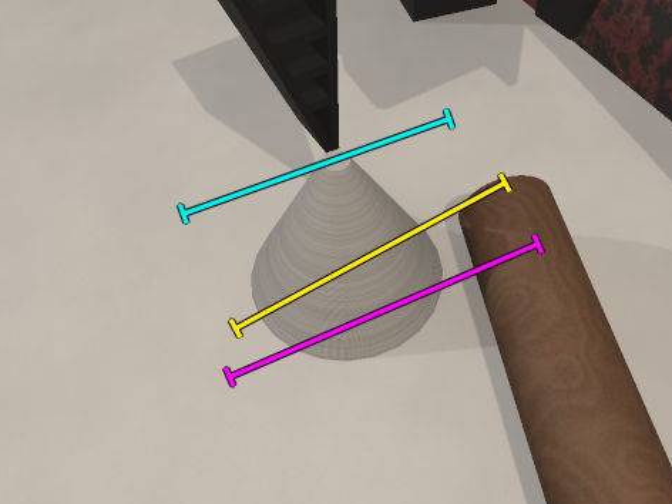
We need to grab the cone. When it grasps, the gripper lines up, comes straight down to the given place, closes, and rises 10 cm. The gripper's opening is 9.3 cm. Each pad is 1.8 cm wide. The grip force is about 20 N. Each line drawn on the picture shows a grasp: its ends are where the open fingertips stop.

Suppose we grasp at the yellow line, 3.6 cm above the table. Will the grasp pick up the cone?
No
